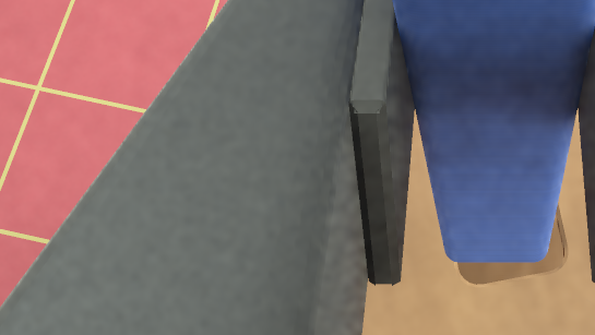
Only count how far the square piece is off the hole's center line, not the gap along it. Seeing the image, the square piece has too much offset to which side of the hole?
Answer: The left

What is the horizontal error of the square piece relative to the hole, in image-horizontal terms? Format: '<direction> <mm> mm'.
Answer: left 1.2 mm

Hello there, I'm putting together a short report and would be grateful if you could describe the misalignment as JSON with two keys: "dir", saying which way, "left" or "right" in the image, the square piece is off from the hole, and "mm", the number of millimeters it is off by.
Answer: {"dir": "left", "mm": 1.2}

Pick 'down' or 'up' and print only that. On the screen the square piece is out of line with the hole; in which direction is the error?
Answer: down

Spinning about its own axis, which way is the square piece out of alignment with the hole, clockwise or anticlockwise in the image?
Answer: It's out clockwise.

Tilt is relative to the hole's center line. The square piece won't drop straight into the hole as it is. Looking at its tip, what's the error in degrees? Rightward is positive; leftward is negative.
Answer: +2°

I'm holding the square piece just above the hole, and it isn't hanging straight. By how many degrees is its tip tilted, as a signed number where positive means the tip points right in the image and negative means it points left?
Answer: 2°

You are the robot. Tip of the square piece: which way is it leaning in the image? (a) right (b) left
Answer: a
